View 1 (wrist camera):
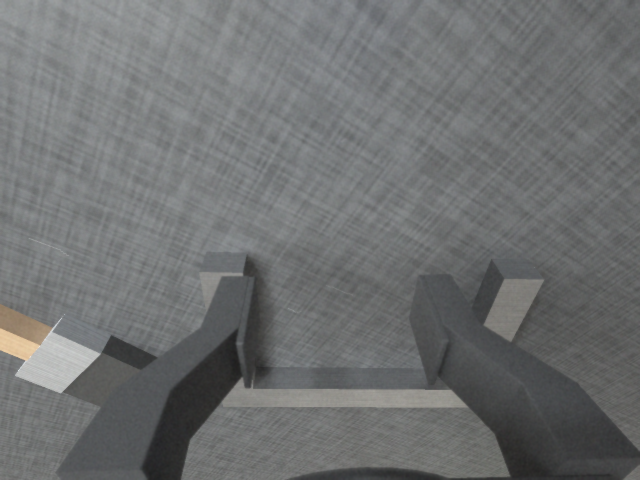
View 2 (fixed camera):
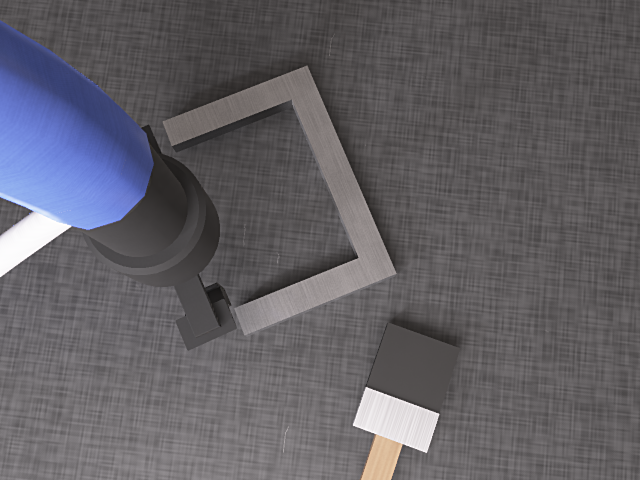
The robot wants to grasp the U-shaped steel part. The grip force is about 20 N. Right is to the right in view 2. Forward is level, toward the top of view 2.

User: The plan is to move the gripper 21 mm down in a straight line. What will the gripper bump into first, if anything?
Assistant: Nothing
